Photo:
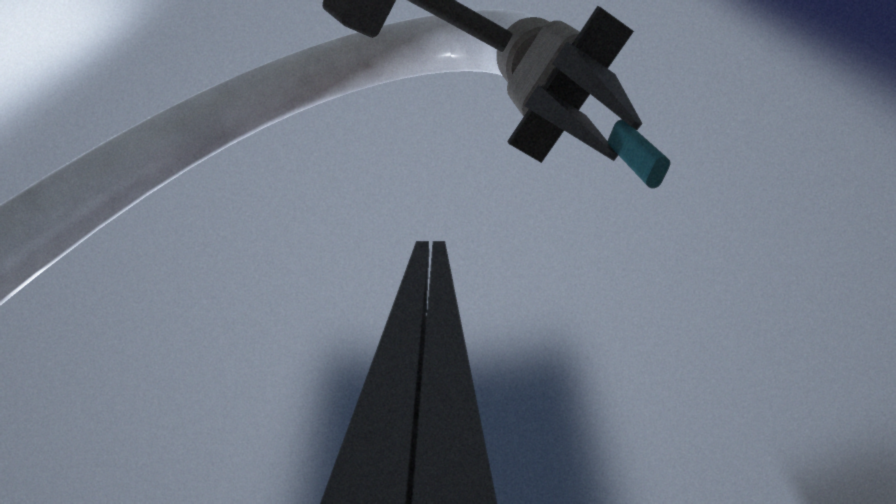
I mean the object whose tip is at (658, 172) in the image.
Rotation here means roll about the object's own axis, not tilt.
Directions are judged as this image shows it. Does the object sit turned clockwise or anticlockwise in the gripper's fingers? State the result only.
anticlockwise

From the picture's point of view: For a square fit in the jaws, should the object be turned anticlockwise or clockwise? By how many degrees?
15° clockwise

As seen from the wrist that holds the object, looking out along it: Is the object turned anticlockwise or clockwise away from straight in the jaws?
clockwise
